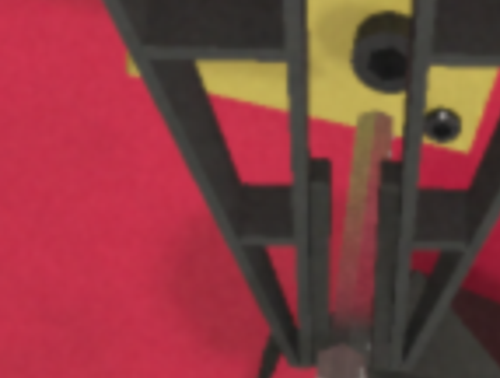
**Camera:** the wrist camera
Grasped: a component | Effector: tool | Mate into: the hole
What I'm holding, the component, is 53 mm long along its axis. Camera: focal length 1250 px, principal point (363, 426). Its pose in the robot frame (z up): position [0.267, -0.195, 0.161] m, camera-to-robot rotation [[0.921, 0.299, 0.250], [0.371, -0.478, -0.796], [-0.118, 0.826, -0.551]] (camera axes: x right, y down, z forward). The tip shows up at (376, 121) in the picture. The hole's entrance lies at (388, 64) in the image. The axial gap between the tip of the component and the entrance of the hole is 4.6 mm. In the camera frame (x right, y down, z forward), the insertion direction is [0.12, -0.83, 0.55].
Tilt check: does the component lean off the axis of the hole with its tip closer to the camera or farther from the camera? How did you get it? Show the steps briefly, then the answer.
If it were straight, the component would be seen about 43° from end-on
It's seen about 51° from end-on
Its back end leans 51 - 43 = 8° farther from the camera, so its tip points closer to the camera
Final answer: closer

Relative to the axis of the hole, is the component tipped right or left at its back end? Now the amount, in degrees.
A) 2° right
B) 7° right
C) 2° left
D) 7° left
A

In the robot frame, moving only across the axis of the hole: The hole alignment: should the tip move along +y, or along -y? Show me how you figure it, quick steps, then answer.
Move right ≈ 0.4 mm, along [0.96, 0.27, 0.00]
Move farther from the camera ≈ -6.7 mm, along [0.27, -0.96, 0.00]
y: 0.4 × 0.27 + -6.7 × -0.96 = 6.5 mm
Final answer: +y

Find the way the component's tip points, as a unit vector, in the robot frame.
[-0.07, 0.13, -0.99]

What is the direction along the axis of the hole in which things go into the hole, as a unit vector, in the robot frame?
[0.00, 0.00, -1.00]

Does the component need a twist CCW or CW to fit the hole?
It needs a 9° twist CW.

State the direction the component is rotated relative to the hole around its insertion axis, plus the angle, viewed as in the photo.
counterclockwise, 9°

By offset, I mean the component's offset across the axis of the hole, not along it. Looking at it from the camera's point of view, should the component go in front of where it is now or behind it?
front

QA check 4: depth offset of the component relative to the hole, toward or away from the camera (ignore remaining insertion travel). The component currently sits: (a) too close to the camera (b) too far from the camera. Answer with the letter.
b

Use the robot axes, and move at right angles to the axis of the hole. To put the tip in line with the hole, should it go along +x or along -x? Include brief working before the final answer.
Move right ≈ 0.4 mm, along [0.96, 0.27, 0.00]
Move farther from the camera ≈ -6.7 mm, along [0.27, -0.96, 0.00]
x: 0.4 × 0.96 + -6.7 × 0.27 = -1.4 mm
Final answer: -x

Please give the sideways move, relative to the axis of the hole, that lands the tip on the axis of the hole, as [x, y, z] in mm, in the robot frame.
[-1.4, 6.6, 0.0]
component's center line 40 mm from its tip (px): (347, 362)
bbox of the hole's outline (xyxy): [367, 47, 409, 81]
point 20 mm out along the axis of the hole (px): (372, 164)
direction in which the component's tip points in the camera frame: [0.10, -0.90, 0.43]
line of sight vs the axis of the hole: 40°
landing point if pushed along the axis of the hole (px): (379, 99)
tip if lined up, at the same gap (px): (384, 86)
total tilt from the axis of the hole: 8°
